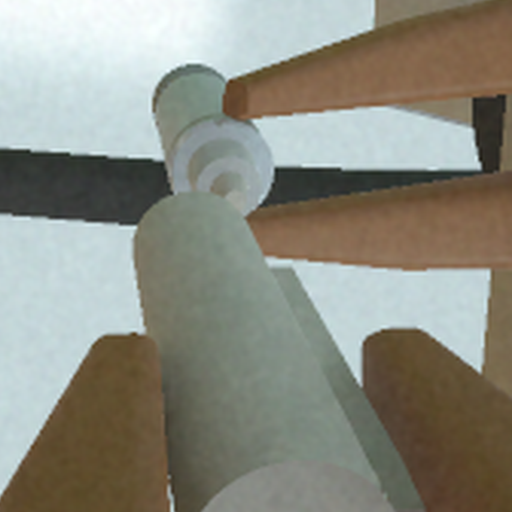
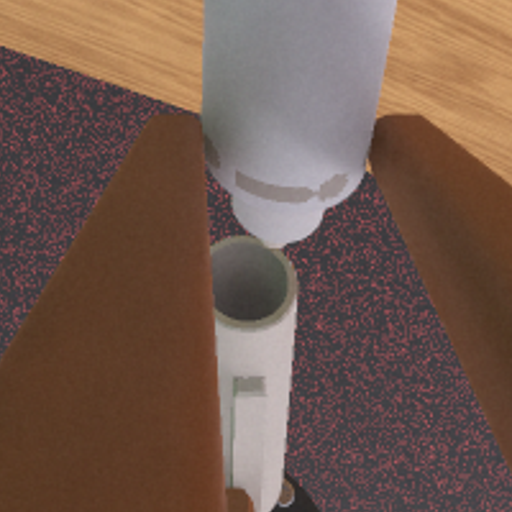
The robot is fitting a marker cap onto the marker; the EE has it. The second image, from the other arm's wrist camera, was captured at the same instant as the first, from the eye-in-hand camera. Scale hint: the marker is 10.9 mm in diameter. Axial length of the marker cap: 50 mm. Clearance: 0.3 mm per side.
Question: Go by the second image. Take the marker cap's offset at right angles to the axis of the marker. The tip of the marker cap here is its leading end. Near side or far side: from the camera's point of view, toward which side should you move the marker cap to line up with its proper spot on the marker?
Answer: Near side
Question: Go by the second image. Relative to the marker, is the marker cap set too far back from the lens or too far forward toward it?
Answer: Too far back from the lens, 7.6 mm.
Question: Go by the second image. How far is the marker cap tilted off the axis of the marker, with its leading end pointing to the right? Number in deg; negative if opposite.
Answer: -2
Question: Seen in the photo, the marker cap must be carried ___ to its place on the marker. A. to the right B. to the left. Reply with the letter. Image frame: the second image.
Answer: A
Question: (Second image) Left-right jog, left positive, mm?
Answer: -3.0 mm
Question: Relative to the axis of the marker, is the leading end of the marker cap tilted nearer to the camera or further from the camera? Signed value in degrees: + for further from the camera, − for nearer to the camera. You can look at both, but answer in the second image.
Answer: 2
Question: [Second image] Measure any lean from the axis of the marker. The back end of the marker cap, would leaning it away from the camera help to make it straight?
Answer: Yes
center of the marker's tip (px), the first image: (234, 201)
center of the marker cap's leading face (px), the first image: (191, 246)
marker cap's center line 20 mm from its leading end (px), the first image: (219, 329)
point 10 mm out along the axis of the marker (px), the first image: (245, 227)
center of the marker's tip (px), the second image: (273, 235)
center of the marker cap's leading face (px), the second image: (245, 279)
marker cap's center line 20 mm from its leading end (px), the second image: (242, 367)
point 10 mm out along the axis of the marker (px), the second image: (268, 289)
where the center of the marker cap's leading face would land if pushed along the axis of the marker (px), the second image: (252, 175)
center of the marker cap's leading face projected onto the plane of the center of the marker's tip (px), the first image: (177, 191)
